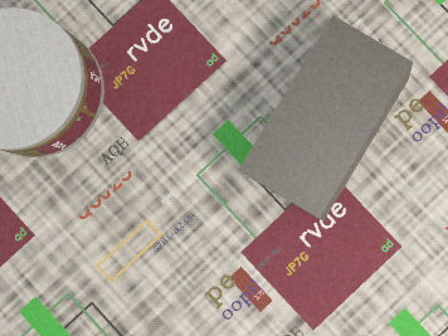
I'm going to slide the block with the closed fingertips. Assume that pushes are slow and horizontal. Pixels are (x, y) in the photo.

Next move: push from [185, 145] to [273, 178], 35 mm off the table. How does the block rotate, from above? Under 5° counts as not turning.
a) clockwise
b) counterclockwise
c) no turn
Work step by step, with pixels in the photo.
In the photo, it goes mostly right.
The center of mass is at [328, 122]. Projected to the push's height, it's at [326, 117].
The push's line passes below the center of mass.
Pushing right, below the center of mass, turns it counterclockwise.
Answer: b
